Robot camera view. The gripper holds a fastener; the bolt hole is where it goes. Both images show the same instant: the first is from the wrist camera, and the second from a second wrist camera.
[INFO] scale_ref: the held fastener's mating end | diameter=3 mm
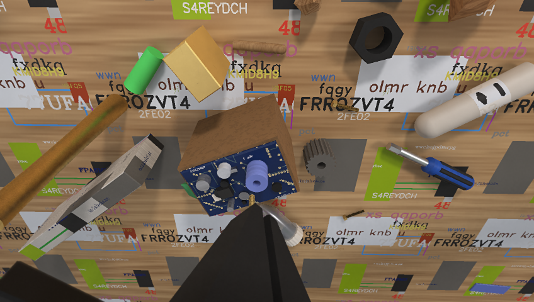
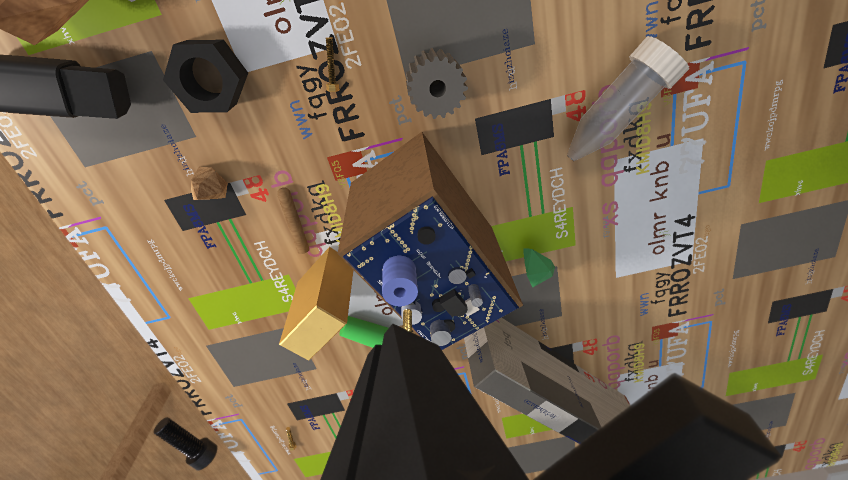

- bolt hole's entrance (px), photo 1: (256, 183)
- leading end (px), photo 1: (252, 196)
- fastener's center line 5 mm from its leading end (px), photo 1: (251, 203)
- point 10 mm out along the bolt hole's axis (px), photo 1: (256, 196)
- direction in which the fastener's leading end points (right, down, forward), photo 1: [0.00, -0.51, 0.86]
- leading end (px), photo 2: (407, 312)
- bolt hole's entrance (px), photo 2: (399, 292)
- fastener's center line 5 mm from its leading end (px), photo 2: (407, 322)
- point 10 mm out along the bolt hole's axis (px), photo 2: (400, 311)
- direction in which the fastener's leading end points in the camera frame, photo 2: [0.00, -0.51, 0.86]
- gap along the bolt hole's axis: 0.0083 m
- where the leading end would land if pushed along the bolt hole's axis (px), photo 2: (406, 296)
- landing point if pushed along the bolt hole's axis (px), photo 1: (252, 186)
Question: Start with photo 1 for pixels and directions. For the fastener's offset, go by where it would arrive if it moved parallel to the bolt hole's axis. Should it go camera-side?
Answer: Yes.
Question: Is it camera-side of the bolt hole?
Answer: No.
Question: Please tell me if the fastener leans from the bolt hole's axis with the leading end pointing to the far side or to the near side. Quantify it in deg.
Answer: far side, 2 degrees
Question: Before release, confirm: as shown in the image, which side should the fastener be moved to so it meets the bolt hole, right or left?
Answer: Right
